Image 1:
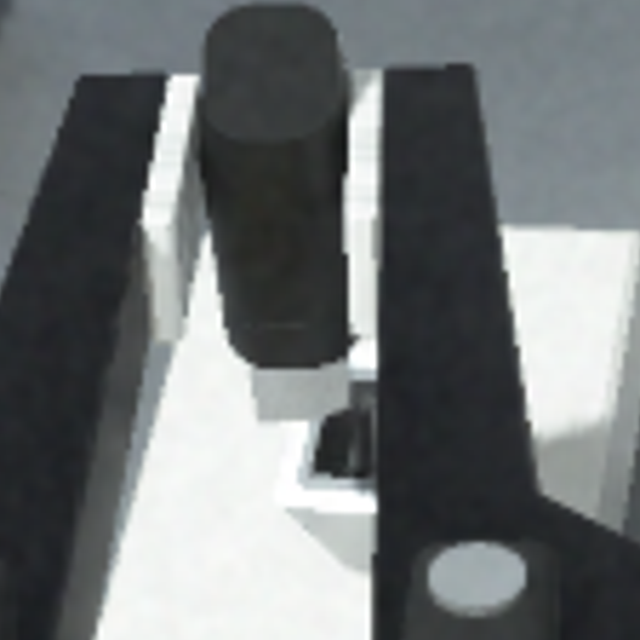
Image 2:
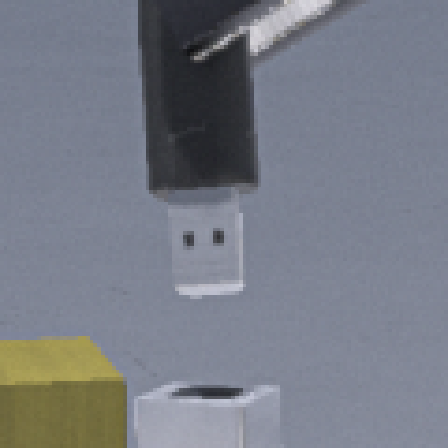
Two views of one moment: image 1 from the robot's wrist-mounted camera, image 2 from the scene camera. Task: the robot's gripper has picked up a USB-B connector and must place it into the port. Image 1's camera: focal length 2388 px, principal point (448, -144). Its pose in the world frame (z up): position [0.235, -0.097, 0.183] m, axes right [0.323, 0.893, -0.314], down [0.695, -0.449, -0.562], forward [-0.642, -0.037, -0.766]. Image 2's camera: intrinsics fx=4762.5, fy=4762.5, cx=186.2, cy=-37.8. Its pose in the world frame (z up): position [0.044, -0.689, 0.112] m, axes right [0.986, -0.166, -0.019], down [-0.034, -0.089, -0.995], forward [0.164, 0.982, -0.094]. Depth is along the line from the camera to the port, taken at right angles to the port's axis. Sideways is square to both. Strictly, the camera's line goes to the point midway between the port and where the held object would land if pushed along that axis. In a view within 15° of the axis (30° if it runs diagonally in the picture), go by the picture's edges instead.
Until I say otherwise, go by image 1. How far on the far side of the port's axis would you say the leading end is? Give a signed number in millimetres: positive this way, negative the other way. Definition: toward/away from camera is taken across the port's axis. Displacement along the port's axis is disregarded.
-0.2
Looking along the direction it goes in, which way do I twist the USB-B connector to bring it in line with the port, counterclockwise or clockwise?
Twist it 14° clockwise.
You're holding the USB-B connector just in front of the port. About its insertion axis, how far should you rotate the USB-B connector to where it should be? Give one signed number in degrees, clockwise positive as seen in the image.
+14°
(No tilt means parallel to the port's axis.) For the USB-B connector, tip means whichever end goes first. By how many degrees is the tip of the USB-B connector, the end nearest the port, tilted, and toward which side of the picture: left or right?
17° to the left
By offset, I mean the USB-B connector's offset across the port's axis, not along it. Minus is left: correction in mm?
0.7 mm
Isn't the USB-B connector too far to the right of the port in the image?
No
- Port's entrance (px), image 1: (363, 429)
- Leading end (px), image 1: (304, 377)
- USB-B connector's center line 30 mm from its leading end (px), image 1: (279, 155)
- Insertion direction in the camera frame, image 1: [0.31, 0.56, 0.77]
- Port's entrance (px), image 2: (208, 392)
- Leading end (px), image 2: (211, 290)
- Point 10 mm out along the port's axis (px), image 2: (206, 310)
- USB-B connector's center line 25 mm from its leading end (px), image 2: (197, 86)
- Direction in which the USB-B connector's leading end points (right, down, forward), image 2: [0.07, 0.97, -0.22]
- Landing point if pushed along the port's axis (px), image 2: (213, 393)
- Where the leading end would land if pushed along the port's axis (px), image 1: (358, 437)
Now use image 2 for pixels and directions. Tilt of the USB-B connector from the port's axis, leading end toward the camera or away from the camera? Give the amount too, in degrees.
Toward, 18°
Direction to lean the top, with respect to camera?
Toward the camera.
